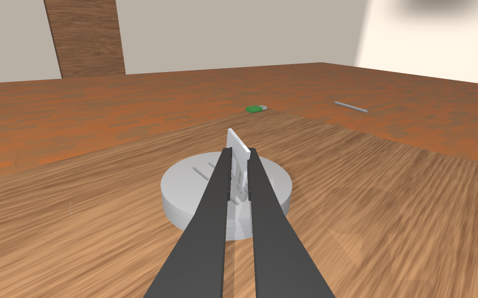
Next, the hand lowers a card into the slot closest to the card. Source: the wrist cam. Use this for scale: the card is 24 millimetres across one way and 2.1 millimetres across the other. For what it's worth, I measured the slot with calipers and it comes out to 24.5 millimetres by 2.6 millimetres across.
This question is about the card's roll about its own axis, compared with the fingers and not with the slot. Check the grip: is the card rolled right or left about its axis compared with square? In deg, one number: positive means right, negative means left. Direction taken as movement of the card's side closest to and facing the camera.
+27
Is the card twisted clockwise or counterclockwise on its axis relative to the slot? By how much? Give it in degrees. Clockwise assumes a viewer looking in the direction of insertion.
clockwise, 9 degrees
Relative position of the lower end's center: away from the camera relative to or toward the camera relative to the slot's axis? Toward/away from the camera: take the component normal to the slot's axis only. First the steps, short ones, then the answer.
Lower end at [233, 180], slot at [227, 195]
Gap along the axis ≈ 13.1 mm
Pushed straight in, it lands at [233, 198]
Its miss has a component of 2.7 px toward the camera
Scale that way ≈ 0.87 px/mm
Offset = 2.7 / 0.87 = 3.1 mm
So: toward
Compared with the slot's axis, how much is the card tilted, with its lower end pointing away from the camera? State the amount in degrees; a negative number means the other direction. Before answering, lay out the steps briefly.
If it were straight, the card would be seen about 59° from end-on
It's seen about 47° from end-on
Its tail end leans 59 - 47 = 12° toward the camera, so its lower end points away from the camera
So: +12
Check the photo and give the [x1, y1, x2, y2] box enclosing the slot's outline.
[215, 186, 240, 205]
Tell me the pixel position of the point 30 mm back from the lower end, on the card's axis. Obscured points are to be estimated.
[238, 142]
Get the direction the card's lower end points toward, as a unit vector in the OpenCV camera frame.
[-0.11, 0.79, 0.60]
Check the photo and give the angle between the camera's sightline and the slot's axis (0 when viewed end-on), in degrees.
56 degrees
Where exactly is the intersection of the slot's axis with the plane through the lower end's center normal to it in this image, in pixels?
[227, 178]
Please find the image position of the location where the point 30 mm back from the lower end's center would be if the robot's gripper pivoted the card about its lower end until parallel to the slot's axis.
[234, 136]
